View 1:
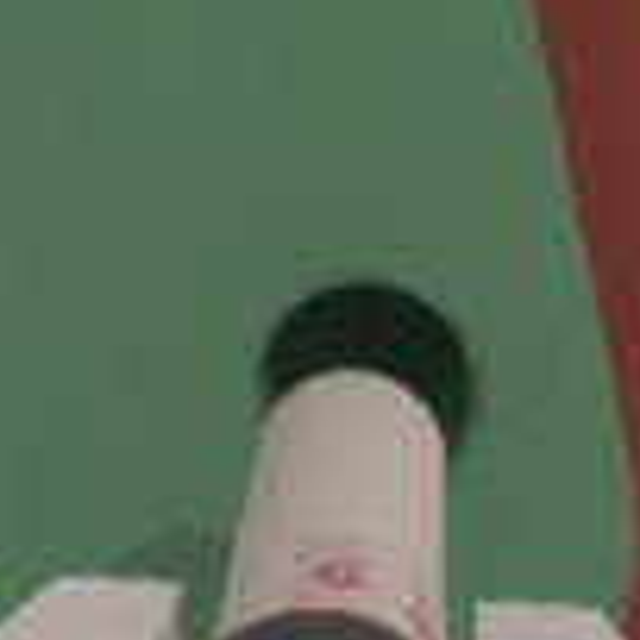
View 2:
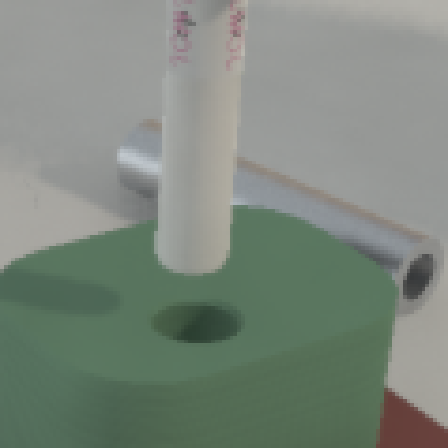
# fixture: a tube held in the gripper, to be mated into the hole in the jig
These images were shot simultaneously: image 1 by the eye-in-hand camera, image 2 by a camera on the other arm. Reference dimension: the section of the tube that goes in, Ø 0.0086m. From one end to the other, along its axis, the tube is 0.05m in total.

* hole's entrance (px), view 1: (364, 394)
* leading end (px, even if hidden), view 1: (351, 459)
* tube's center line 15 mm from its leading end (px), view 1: (339, 561)
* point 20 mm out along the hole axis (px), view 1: (351, 515)
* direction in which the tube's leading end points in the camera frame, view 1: [0.02, -0.02, 1.00]
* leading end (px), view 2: (191, 259)
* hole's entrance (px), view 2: (195, 319)
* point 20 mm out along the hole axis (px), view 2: (205, 169)
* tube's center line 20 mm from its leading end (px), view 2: (201, 102)
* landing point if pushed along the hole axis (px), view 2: (187, 319)
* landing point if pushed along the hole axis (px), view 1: (357, 412)
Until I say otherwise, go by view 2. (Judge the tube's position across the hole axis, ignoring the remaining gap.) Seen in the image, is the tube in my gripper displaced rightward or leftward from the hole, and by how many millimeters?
Leftward, 1.0 mm
